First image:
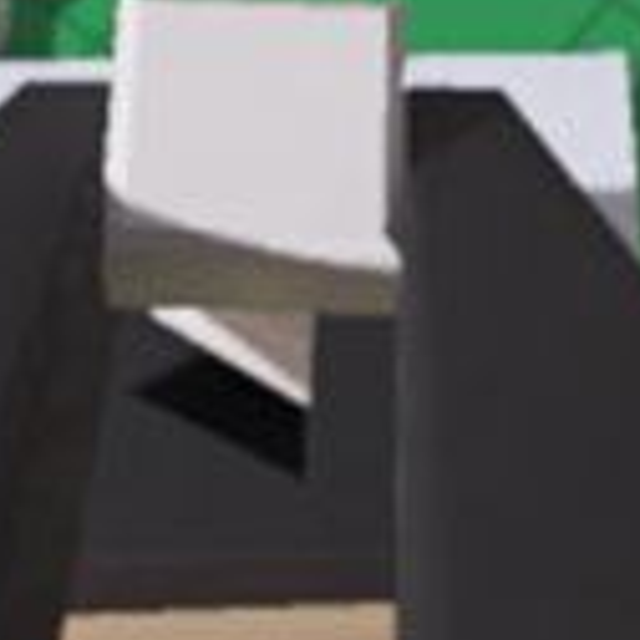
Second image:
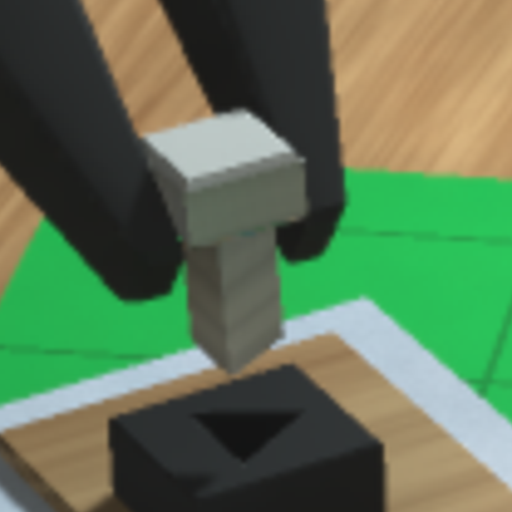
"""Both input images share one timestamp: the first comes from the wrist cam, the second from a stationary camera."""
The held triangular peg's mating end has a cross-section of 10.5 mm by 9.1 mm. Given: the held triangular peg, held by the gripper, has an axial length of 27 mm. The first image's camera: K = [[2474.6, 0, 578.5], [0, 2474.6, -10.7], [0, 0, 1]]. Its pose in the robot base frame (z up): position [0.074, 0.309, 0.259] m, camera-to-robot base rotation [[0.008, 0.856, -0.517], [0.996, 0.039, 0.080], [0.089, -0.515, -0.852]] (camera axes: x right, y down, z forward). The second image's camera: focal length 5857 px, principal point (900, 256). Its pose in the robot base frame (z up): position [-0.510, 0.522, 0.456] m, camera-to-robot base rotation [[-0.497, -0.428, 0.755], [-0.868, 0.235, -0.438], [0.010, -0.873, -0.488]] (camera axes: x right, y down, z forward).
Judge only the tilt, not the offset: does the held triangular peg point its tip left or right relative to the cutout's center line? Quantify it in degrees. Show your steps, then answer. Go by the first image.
Tip at (258, 320)
20 mm back along its center line: (258, 174)
If it were straight, that would be at (249, 162)
The difference has a component of 8.2 px right
At about 19.82 px/mm, that's 8.2 / 19.82 = 0.4 mm
Its top leans asin(0.4 / 20) = 1° that way, so its tip points left
Answer: 1° left
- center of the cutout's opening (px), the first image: (248, 385)
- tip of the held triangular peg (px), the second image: (235, 356)
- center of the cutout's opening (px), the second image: (245, 429)
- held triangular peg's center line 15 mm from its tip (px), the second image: (224, 238)
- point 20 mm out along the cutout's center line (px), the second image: (237, 274)
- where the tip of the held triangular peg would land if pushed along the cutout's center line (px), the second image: (239, 431)
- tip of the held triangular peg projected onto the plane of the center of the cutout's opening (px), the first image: (261, 384)

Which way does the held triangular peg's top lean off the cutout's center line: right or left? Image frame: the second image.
left

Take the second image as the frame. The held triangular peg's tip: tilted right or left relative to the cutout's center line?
right
